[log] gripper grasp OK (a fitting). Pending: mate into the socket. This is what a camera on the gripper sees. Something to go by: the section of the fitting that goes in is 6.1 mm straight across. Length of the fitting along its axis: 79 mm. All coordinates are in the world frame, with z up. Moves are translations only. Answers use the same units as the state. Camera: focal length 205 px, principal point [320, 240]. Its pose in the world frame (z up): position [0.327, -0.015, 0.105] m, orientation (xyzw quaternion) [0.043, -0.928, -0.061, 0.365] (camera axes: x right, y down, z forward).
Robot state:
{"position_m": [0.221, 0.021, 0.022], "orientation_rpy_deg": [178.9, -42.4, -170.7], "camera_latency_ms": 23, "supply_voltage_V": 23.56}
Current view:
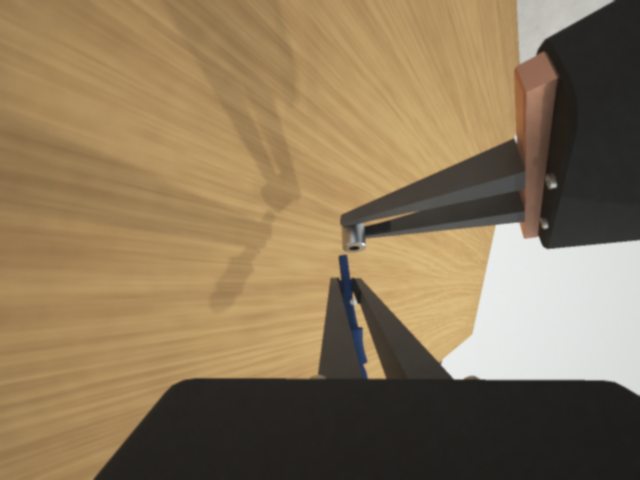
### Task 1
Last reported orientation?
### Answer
[178.9, -42.4, -170.7]
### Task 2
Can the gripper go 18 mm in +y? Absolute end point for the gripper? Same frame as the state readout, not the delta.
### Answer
[0.221, 0.039, 0.022]
